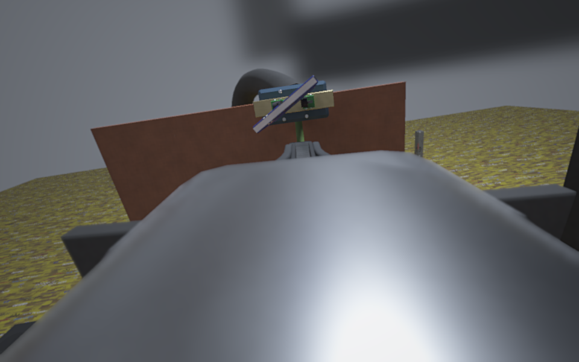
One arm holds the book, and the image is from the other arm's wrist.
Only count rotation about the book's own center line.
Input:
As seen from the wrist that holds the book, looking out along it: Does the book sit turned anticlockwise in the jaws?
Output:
No

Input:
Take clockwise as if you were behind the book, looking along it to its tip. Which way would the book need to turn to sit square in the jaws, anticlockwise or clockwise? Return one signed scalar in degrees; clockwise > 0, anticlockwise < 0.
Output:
-31

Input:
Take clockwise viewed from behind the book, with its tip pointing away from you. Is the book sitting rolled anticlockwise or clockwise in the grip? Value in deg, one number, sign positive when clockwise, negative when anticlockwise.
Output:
31
